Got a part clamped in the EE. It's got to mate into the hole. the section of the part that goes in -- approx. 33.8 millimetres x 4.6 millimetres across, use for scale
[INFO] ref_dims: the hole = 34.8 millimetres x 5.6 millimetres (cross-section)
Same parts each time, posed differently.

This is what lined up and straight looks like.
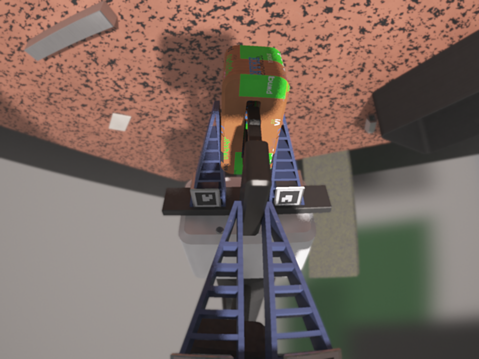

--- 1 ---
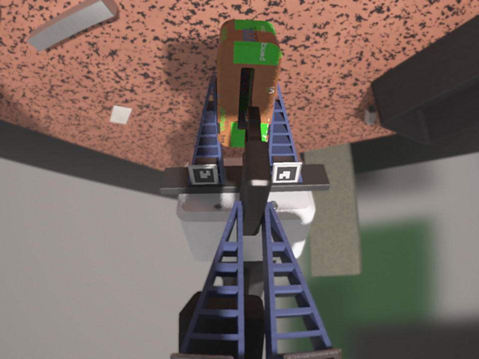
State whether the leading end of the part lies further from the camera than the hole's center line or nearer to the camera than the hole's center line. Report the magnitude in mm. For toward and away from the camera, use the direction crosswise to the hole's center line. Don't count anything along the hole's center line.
further, 8 mm
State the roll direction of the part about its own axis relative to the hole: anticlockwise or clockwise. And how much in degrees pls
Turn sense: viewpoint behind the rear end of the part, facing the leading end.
clockwise, 1°
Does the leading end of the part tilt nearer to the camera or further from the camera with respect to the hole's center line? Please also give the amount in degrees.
0°
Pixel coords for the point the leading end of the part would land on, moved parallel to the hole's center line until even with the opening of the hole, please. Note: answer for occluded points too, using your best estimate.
(249, 114)

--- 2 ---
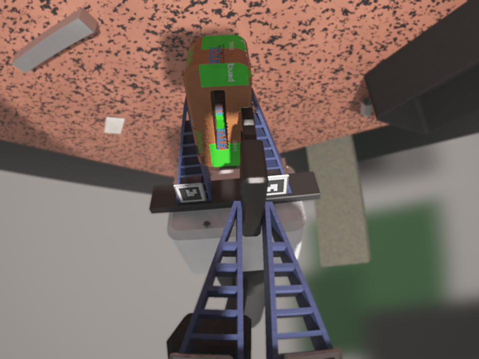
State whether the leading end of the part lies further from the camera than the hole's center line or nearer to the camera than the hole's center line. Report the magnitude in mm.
further, 5 mm
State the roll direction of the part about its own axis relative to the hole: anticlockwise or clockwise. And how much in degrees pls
clockwise, 1°
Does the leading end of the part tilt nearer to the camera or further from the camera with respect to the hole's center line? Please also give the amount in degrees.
further, 3°
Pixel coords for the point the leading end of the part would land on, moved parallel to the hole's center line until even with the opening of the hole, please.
(245, 130)

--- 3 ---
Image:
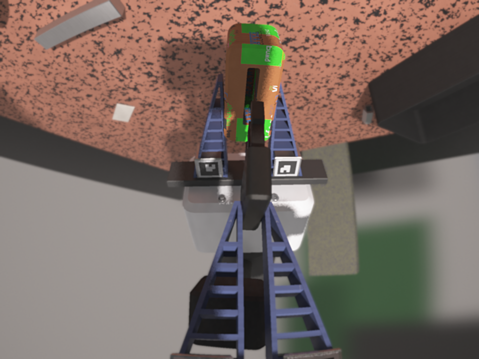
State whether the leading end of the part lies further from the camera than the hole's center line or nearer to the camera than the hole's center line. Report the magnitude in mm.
nearer, 4 mm
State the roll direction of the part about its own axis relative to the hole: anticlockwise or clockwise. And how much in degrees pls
0°
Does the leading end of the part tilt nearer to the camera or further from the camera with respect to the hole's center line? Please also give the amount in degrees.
nearer, 11°
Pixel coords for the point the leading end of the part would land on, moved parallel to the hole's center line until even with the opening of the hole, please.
(251, 91)

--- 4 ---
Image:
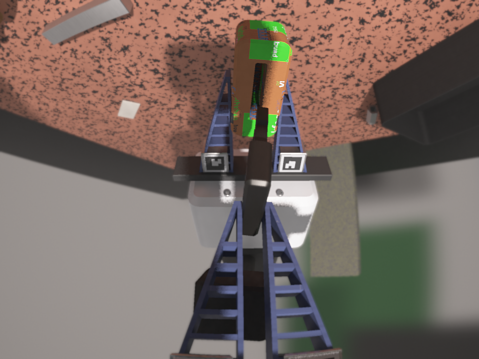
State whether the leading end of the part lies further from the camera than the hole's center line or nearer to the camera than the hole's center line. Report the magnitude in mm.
further, 3 mm
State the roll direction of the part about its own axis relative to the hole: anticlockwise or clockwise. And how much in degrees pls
0°
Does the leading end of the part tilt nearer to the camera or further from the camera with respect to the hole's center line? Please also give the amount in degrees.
further, 1°
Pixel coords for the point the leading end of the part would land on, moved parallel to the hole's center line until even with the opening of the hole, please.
(256, 97)

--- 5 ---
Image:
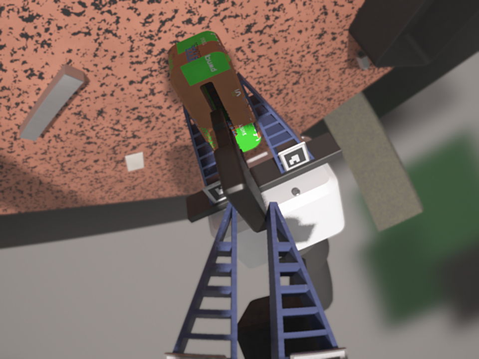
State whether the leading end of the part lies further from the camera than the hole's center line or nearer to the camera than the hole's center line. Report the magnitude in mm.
further, 3 mm
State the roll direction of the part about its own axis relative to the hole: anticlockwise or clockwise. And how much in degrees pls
anticlockwise, 1°
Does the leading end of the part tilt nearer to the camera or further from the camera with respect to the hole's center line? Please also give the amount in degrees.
nearer, 3°
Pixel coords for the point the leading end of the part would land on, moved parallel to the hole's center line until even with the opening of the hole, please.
(222, 117)

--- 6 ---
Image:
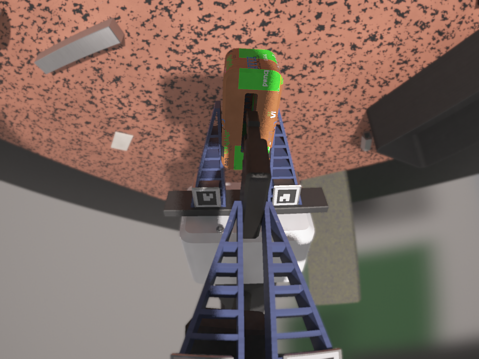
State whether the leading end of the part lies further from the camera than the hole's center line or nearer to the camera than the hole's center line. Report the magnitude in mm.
0 mm
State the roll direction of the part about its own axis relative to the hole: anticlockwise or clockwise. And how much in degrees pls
0°
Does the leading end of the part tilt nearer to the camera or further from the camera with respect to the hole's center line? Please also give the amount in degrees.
0°
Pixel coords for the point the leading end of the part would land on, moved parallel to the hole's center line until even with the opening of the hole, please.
(248, 125)

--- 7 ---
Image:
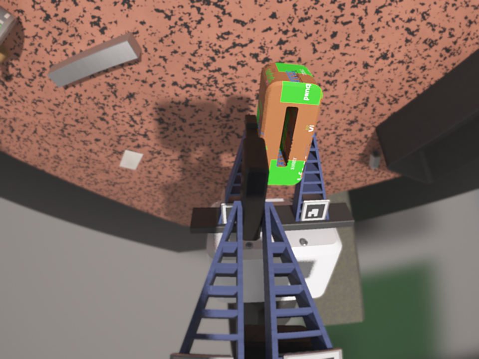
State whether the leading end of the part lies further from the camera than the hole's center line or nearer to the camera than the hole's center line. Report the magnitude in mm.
nearer, 5 mm
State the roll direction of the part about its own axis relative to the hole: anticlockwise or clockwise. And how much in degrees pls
anticlockwise, 1°
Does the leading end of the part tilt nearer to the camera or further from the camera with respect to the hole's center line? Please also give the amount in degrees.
0°
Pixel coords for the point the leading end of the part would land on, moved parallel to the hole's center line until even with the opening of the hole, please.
(248, 136)
